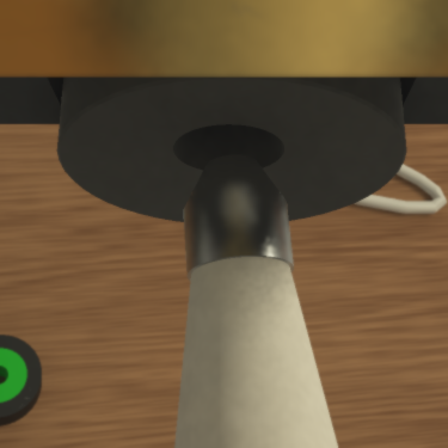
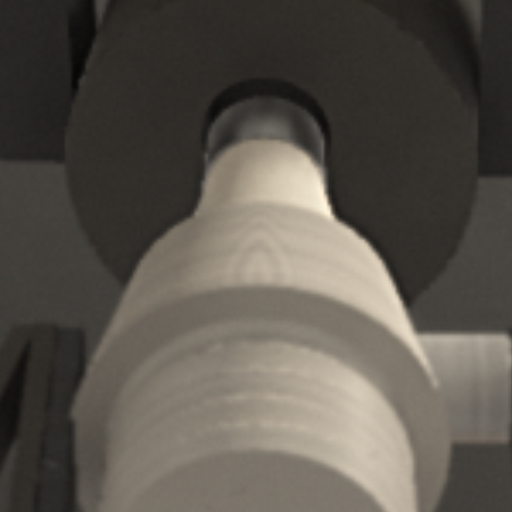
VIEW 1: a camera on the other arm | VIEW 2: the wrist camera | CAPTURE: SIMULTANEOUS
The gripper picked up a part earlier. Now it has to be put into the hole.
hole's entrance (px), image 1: (228, 149)
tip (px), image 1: (231, 165)
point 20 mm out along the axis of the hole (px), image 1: (228, 372)
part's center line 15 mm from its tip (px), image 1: (245, 337)
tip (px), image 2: (265, 123)
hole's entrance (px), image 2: (266, 136)
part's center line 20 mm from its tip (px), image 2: (262, 266)
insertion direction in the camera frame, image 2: [0.08, -0.33, 0.94]
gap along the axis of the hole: 2.8 mm
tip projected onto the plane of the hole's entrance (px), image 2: (269, 106)
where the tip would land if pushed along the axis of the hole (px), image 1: (231, 137)
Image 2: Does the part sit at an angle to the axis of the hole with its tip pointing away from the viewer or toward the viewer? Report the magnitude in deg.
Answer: 0 degrees
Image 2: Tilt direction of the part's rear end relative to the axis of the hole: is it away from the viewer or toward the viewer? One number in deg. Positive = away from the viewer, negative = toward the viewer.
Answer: 0
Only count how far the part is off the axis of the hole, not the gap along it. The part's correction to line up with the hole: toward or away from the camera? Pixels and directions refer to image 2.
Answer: Away
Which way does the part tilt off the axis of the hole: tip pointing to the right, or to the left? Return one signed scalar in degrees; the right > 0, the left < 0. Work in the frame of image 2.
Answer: -4
